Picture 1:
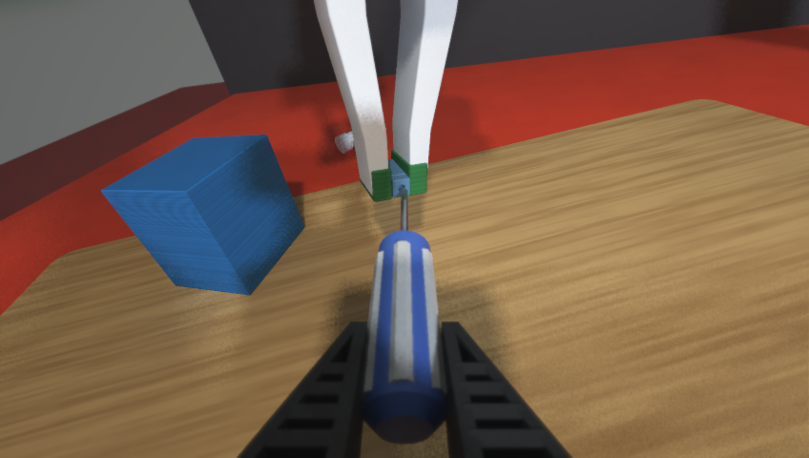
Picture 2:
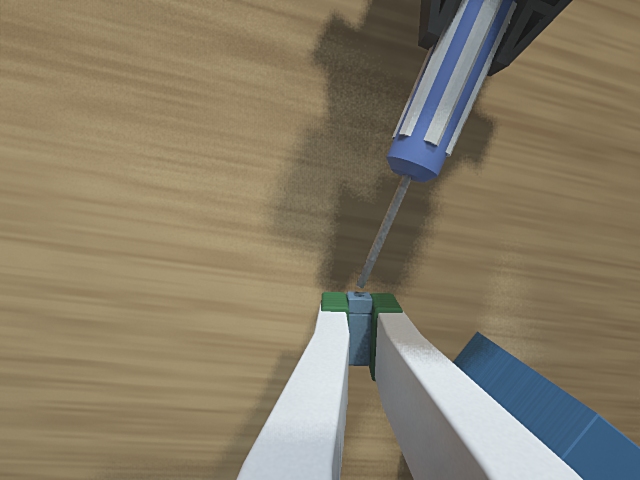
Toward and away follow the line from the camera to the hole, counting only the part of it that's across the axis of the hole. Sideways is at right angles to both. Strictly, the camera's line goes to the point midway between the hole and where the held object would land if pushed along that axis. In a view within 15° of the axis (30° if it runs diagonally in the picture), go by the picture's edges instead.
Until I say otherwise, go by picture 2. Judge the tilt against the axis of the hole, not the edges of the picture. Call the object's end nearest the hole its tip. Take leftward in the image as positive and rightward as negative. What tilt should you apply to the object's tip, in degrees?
-21°
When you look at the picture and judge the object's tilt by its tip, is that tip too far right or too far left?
The tip is too far left.
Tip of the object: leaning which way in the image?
Left
